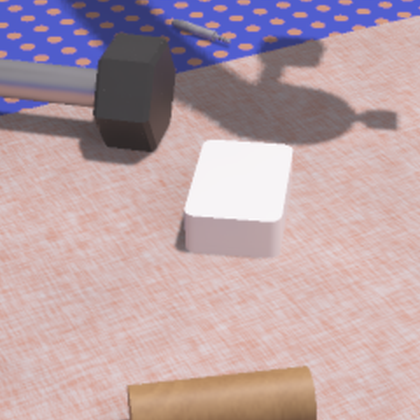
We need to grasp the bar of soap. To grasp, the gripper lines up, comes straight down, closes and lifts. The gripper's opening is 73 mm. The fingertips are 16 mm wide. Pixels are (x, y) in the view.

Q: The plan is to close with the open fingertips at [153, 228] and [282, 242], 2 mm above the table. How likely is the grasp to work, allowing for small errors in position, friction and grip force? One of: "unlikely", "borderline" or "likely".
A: borderline
